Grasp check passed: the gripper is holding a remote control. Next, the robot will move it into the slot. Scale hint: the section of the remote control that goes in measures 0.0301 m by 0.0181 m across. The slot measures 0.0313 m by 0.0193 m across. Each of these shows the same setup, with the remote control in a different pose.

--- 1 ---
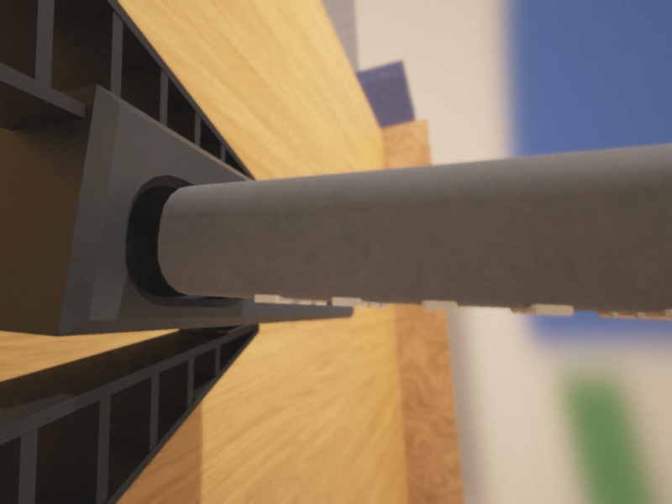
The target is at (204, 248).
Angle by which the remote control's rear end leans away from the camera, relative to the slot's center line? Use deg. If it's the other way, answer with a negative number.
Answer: 0

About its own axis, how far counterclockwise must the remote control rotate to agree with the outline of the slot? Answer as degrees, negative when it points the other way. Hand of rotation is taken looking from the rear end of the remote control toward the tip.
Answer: 0

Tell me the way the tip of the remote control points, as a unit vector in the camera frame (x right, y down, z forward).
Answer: [-0.94, 0.01, 0.33]

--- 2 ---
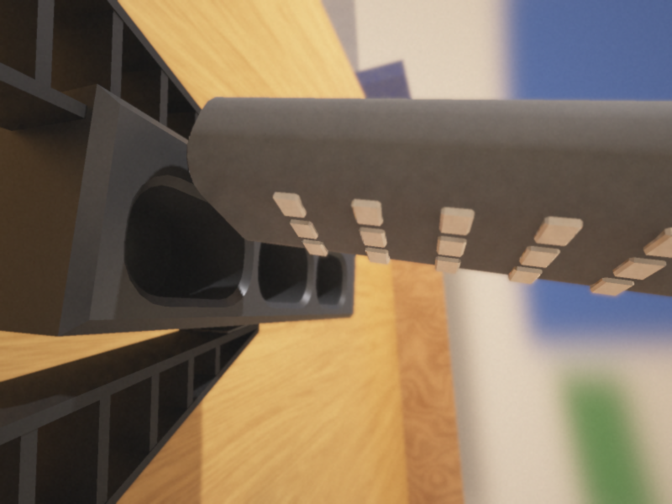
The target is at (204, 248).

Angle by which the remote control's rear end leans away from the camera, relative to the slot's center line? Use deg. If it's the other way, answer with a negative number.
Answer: 2

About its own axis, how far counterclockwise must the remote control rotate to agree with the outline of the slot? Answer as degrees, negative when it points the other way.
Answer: 16

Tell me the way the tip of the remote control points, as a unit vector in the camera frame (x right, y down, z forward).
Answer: [-0.95, -0.13, 0.27]

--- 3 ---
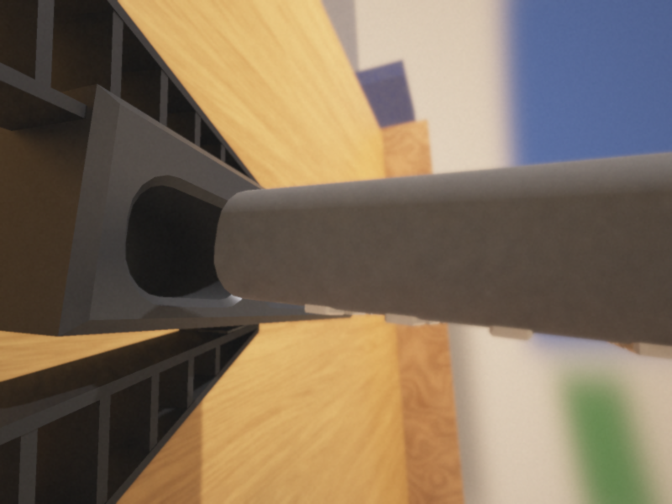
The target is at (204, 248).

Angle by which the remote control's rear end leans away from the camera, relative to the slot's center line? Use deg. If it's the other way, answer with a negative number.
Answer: -11

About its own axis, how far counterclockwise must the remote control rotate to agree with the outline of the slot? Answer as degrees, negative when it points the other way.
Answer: 0

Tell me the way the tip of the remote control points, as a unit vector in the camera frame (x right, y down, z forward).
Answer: [-0.86, -0.02, 0.51]

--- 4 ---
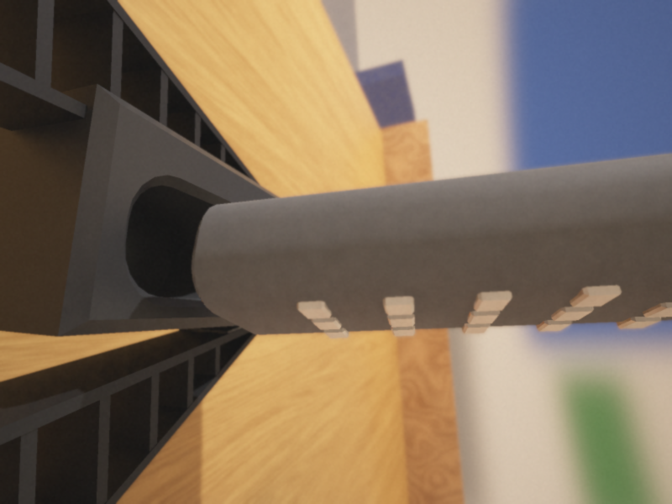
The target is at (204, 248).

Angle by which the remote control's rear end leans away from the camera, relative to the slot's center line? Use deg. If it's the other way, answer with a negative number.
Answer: 8

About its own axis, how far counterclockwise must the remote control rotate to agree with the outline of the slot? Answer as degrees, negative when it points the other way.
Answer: 15

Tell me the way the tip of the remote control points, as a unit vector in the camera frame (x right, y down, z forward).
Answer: [-0.98, 0.08, 0.19]

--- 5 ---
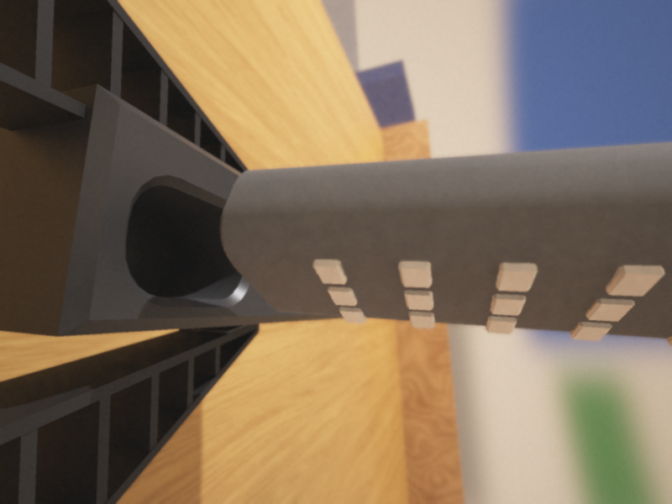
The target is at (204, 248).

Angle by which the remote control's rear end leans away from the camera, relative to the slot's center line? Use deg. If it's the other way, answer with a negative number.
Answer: 2

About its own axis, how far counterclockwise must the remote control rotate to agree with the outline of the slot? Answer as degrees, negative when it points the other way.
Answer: 24

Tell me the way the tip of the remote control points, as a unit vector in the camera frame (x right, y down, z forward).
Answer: [-0.95, -0.01, 0.30]

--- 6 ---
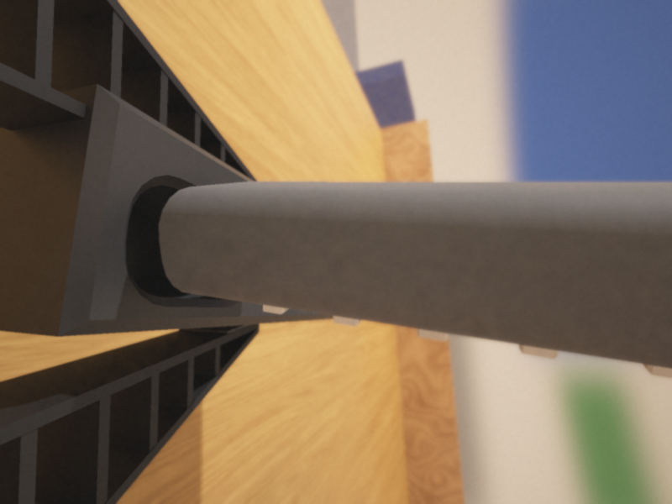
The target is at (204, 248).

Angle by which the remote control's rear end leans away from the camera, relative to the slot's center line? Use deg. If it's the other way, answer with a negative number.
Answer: -3

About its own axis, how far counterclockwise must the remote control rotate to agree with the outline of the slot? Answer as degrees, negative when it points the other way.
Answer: -22

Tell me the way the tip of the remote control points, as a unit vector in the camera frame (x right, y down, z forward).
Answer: [-0.92, -0.08, 0.38]

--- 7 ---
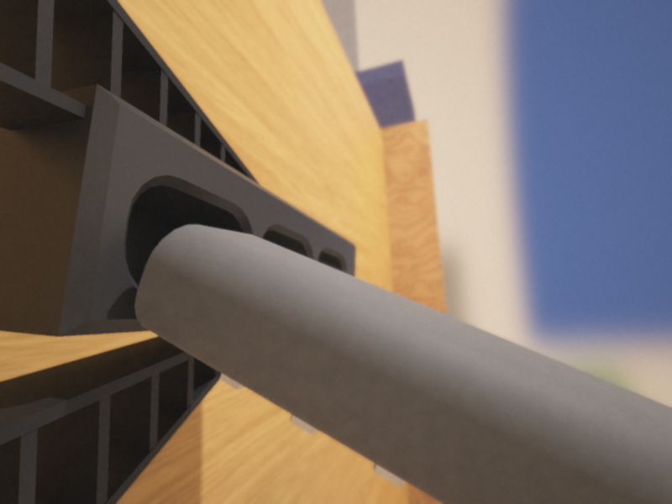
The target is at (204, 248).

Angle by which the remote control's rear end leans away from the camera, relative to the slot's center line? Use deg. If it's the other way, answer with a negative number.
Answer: 0

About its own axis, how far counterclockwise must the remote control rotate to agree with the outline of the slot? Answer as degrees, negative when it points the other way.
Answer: -6

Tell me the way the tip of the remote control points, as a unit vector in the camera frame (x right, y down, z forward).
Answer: [-0.88, -0.35, 0.33]

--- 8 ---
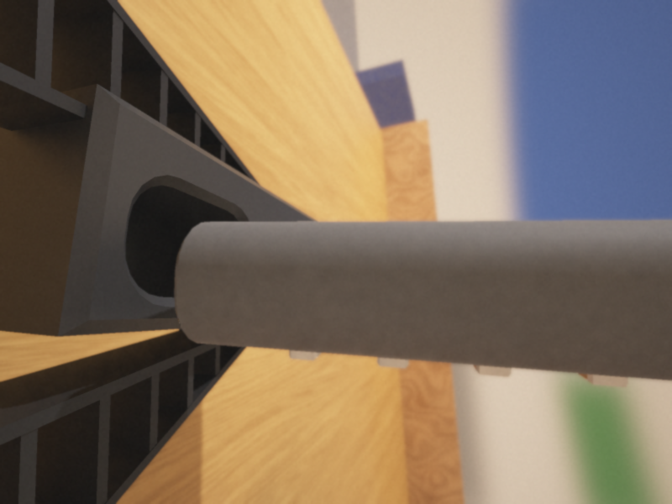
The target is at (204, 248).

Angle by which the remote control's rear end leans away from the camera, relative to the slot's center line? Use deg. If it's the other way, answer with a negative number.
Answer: 7

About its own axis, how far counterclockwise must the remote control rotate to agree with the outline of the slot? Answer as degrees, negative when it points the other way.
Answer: -7

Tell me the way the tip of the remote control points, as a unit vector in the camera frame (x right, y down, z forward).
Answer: [-0.97, -0.01, 0.22]
